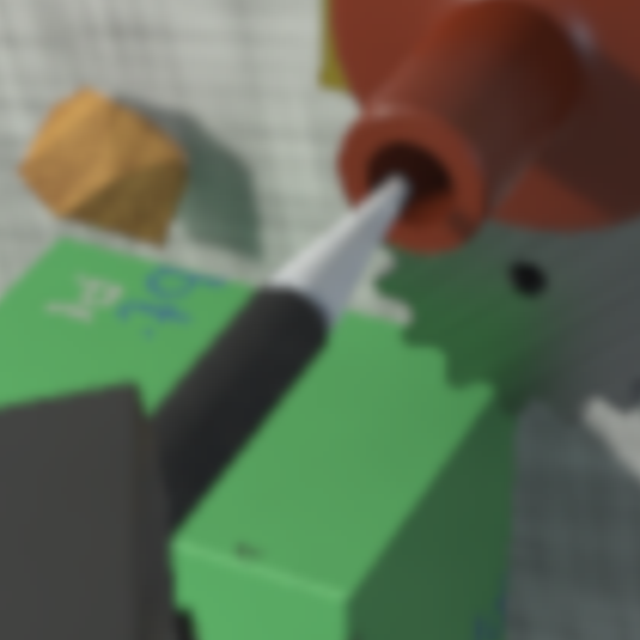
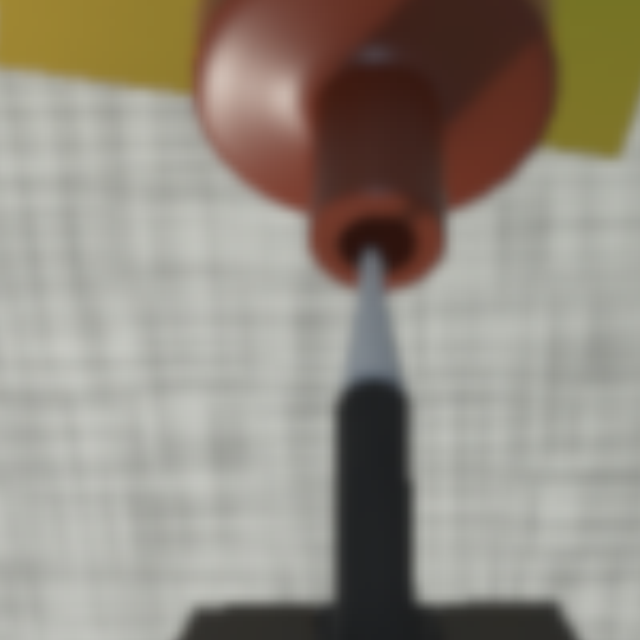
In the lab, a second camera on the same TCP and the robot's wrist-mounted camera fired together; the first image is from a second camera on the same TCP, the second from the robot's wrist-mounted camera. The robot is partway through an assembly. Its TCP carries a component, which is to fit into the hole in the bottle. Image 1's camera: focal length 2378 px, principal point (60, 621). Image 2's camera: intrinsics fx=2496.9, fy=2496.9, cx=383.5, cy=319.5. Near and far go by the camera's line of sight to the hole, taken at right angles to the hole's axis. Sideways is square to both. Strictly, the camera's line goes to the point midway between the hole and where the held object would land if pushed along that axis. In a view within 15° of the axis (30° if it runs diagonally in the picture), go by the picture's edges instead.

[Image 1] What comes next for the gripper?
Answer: It's lined up and straight, so slide it straight in.
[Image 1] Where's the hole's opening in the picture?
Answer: (409, 184)
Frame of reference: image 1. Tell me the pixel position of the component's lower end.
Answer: (398, 187)
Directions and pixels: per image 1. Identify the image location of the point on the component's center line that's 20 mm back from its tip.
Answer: (275, 337)
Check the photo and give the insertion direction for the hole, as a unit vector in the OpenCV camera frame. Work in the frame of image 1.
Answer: [0.50, -0.62, 0.61]
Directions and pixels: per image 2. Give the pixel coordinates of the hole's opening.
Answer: (378, 244)
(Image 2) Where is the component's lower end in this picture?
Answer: (370, 257)
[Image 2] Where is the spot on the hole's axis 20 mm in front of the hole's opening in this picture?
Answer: (380, 408)
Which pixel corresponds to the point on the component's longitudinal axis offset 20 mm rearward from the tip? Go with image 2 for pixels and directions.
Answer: (373, 422)
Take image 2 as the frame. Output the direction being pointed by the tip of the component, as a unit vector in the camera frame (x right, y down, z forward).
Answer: [-0.01, -0.68, 0.73]
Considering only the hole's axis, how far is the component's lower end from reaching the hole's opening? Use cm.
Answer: 0.16 cm
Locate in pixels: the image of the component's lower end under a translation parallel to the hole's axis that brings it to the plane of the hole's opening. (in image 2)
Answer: (370, 245)
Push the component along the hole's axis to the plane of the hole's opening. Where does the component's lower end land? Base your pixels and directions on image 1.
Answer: (407, 176)
